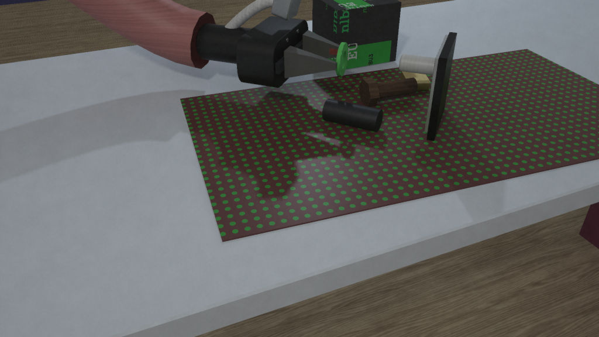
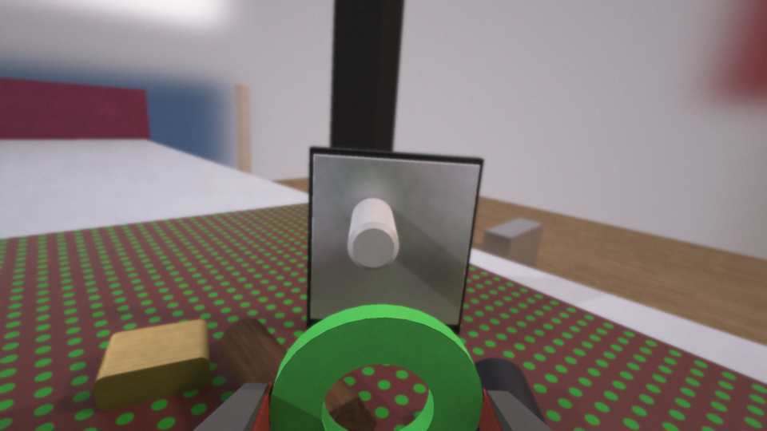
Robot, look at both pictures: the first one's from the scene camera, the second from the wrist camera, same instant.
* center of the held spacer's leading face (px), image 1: (344, 59)
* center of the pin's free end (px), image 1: (400, 62)
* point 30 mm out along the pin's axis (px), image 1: (374, 59)
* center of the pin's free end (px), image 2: (373, 248)
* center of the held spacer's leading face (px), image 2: (376, 393)
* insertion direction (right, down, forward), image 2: [-0.04, -0.27, 0.96]
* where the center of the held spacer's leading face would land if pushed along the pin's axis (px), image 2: (373, 262)
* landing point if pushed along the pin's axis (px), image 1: (399, 67)

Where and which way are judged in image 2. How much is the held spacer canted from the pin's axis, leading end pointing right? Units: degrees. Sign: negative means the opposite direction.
-2

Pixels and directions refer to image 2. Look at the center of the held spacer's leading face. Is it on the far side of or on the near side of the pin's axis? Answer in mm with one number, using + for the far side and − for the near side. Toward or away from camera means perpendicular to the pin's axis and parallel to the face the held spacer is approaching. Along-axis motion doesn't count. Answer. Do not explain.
6

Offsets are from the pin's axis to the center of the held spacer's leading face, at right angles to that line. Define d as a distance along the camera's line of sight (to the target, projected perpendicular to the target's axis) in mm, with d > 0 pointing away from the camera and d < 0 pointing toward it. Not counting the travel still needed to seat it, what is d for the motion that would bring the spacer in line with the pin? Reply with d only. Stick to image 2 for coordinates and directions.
-6

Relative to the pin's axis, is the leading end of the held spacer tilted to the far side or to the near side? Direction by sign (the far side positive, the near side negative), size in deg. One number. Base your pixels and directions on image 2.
0

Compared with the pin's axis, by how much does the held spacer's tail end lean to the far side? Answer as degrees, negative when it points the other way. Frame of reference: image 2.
0
